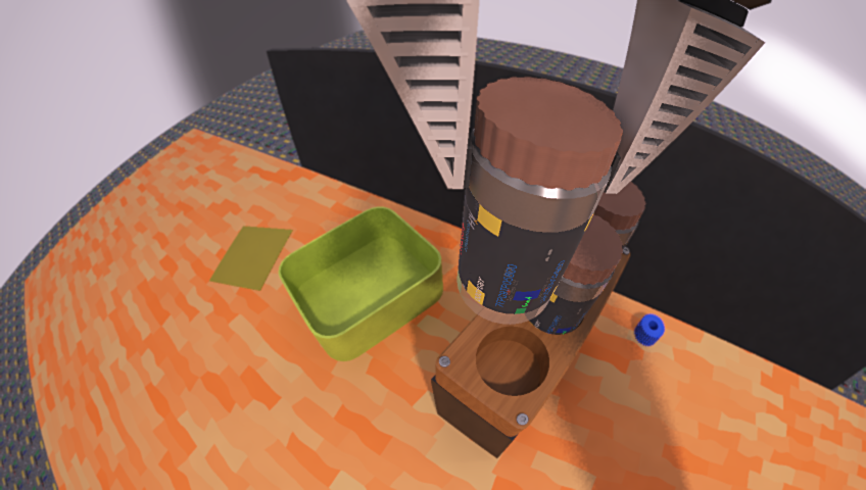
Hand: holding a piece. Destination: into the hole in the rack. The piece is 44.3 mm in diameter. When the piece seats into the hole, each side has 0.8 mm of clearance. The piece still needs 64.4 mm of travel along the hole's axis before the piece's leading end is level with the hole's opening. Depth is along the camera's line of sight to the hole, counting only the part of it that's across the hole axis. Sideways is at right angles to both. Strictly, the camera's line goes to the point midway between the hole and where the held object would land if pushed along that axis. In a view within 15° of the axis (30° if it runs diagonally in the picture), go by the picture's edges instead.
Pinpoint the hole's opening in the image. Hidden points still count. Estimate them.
[513, 359]

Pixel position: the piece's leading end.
[504, 282]

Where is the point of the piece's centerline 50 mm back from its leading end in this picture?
[527, 205]

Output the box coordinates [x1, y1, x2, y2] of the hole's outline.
[475, 326, 549, 395]

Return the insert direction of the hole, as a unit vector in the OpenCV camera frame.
[0.01, 0.64, 0.77]

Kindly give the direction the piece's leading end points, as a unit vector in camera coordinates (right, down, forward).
[0.00, 0.62, 0.78]

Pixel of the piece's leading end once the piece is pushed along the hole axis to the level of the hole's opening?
[487, 340]

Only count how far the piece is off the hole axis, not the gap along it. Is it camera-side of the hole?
No.

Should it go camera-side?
Yes.

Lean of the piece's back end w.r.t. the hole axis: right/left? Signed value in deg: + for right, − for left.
1

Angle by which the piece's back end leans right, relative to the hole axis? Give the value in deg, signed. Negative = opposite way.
1
